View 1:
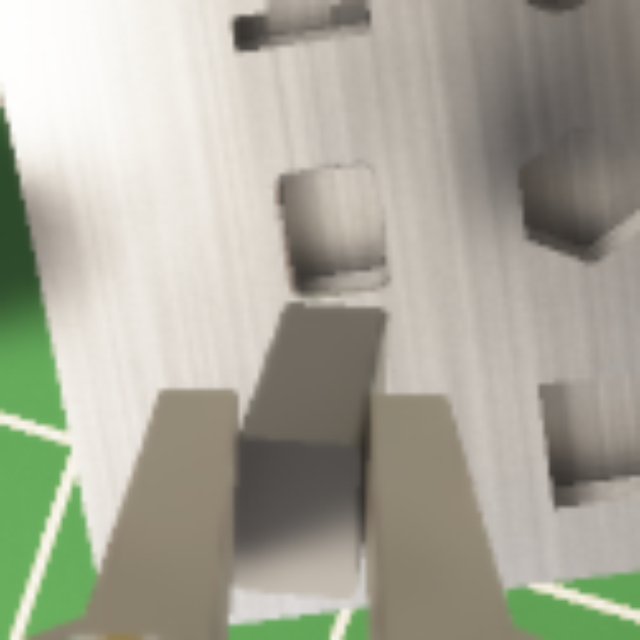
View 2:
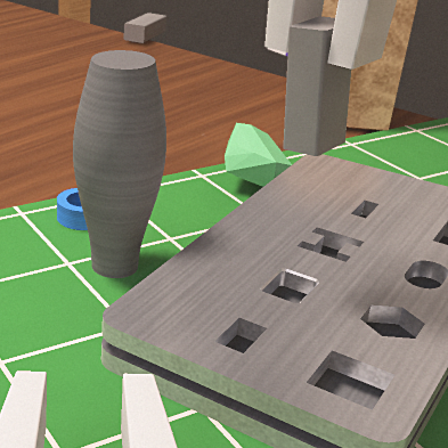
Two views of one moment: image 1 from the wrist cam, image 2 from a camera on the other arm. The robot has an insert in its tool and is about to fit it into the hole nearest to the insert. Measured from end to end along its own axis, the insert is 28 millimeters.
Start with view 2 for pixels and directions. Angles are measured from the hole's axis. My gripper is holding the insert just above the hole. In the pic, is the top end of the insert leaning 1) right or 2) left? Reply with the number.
2
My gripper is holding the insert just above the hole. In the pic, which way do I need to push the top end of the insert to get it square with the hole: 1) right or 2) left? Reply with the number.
1
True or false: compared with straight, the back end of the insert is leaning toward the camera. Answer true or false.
false
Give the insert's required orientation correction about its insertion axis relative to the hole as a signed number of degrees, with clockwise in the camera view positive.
-10°
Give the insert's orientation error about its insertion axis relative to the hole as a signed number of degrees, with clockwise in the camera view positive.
10°
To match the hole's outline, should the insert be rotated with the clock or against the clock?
against
